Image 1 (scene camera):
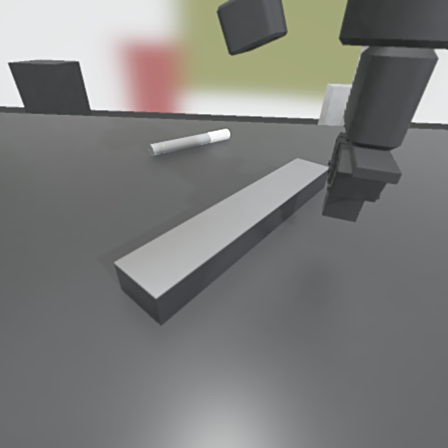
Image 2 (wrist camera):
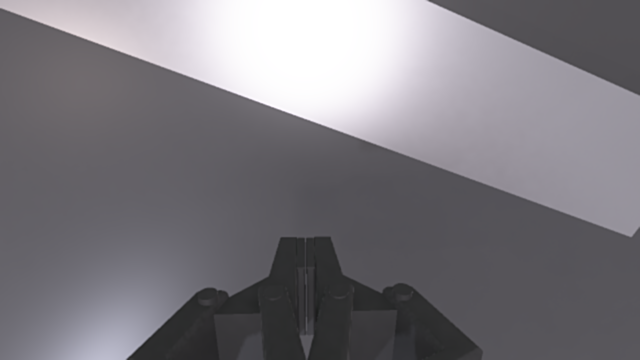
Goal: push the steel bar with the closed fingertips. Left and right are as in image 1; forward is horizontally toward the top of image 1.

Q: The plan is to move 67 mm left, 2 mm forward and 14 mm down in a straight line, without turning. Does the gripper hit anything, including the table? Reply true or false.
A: true
